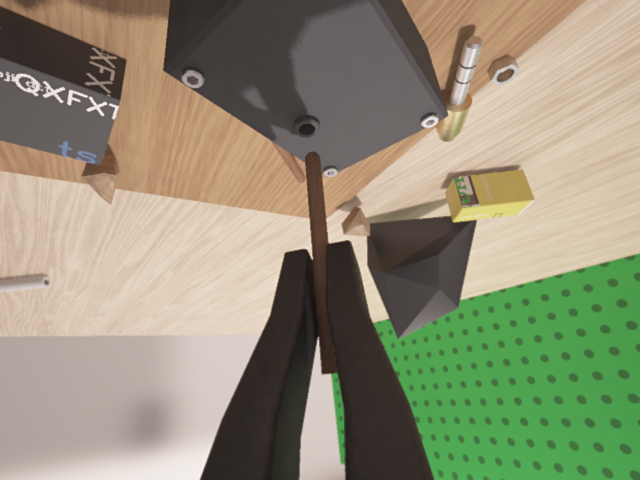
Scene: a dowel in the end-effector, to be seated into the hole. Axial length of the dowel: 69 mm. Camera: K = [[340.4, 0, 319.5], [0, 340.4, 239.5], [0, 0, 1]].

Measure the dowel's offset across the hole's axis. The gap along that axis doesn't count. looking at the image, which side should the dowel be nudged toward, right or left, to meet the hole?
left
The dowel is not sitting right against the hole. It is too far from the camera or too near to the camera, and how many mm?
Too far from the camera, by 3.5 mm.
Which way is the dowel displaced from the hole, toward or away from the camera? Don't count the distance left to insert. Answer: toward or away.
away
